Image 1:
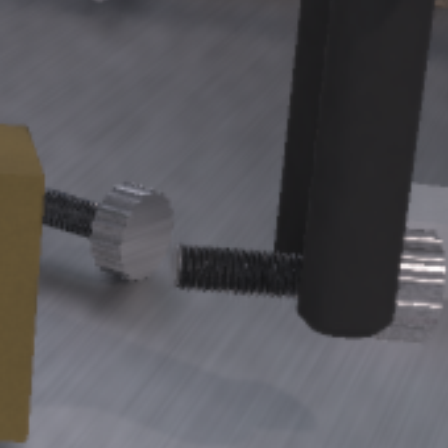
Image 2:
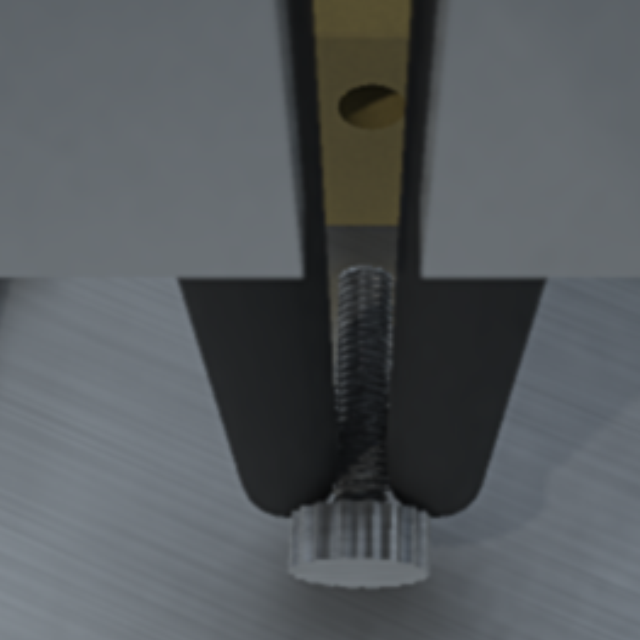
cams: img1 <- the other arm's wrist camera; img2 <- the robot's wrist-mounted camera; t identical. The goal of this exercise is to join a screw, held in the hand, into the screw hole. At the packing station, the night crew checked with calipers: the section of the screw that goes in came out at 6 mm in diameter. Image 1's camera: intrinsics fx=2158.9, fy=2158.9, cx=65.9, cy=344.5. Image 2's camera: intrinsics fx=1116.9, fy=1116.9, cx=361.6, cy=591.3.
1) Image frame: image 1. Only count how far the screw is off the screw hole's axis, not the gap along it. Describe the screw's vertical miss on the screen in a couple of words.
Too far down
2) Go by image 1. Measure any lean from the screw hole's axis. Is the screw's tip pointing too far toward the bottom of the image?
No
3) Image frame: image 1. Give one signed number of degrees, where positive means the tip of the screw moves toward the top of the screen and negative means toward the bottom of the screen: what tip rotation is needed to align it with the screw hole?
-3.1
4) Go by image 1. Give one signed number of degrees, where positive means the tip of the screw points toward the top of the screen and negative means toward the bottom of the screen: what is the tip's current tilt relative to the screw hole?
3.1
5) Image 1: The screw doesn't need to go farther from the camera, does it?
No, it doesn't.
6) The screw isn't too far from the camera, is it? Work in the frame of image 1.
Yes, it is.
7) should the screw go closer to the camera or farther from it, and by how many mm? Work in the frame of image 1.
closer to the camera, 0.7 mm
